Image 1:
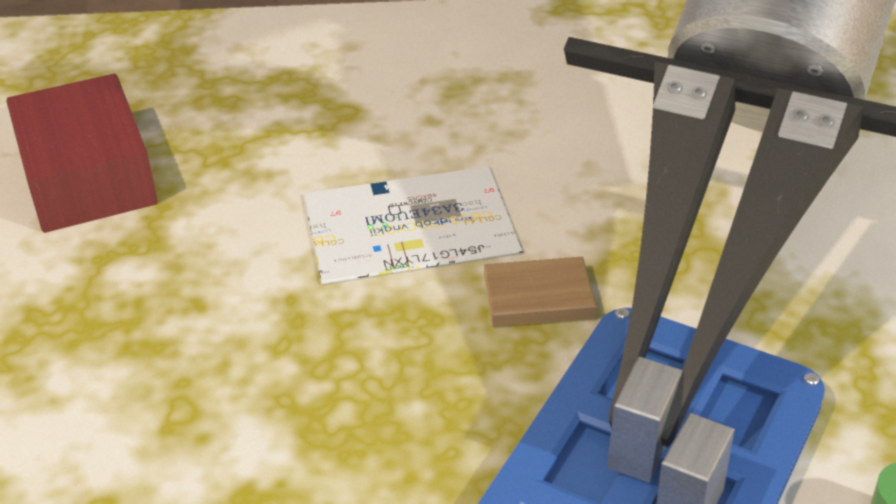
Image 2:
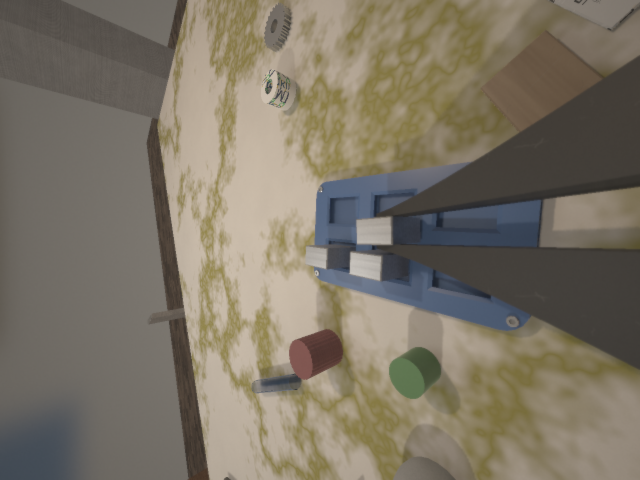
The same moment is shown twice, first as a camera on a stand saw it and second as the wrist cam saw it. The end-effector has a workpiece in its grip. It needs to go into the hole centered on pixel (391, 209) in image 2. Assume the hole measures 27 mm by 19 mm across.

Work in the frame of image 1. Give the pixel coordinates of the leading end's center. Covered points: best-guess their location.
[639, 451]
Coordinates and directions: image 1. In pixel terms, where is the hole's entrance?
[590, 458]
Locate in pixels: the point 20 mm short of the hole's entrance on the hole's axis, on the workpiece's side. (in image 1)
[593, 413]
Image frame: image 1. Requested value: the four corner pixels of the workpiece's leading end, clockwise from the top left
[630, 421], [669, 434], [648, 482], [608, 468]
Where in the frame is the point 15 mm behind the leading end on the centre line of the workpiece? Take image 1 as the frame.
[644, 418]
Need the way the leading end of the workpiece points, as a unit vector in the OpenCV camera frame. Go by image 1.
[0.00, 0.75, 0.66]
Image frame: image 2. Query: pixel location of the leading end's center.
[402, 230]
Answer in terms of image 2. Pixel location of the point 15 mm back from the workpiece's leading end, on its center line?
[388, 230]
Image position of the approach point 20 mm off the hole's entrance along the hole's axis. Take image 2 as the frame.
[371, 207]
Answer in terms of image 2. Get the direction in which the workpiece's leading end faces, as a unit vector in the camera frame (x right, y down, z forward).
[0.74, -0.04, 0.68]
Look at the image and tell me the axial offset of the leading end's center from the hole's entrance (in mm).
1.2 mm
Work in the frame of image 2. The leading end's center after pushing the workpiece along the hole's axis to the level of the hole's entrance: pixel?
[403, 230]
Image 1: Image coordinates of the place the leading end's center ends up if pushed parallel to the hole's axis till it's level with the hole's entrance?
[639, 453]
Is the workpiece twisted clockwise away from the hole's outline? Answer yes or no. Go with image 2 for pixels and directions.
No
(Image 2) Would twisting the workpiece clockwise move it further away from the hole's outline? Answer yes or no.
No
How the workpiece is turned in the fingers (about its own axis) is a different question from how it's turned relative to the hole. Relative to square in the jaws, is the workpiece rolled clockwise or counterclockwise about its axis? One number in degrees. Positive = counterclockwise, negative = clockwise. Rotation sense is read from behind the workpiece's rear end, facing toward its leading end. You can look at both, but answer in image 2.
0
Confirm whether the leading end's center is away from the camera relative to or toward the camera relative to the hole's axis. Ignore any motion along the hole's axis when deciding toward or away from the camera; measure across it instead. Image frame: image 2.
toward
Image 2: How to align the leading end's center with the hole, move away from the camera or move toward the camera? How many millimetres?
away, 9.4 mm
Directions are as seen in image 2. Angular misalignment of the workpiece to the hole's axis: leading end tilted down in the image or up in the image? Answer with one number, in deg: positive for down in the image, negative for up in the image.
-1
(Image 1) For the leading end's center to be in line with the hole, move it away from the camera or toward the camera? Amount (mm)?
toward, 4.1 mm
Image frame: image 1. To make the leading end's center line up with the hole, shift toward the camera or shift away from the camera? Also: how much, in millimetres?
toward, 4.1 mm
